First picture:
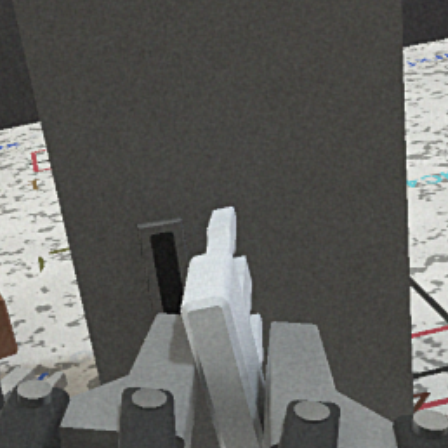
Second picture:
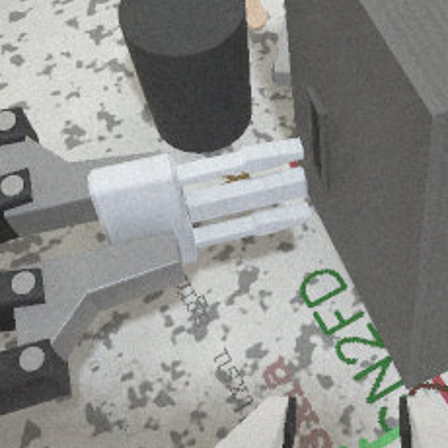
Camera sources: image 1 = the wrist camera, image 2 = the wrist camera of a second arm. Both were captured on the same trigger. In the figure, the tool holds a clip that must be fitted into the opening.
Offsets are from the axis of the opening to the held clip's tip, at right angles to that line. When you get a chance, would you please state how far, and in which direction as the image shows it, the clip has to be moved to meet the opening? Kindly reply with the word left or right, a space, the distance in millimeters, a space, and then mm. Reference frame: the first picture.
left 13.6 mm

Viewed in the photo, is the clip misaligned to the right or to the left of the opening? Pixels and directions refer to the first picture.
Right

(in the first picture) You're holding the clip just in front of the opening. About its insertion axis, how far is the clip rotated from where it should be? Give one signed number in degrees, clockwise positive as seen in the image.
-6.1°

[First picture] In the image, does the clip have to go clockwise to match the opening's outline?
Yes.

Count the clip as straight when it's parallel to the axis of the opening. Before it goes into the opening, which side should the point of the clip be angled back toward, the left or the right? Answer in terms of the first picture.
It should be angled back toward the left.

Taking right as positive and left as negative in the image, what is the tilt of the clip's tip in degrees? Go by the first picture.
9.9°

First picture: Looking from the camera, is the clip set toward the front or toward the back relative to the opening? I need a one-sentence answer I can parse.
It is set toward the front.

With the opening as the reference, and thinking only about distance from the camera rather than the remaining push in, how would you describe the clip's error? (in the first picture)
Closer to the camera than the target

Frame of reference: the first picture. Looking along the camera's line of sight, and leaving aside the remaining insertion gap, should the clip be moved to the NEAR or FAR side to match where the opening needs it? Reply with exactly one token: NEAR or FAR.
FAR

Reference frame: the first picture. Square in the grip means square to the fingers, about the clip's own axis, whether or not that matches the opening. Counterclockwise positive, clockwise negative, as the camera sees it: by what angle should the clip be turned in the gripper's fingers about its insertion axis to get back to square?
-16.8°
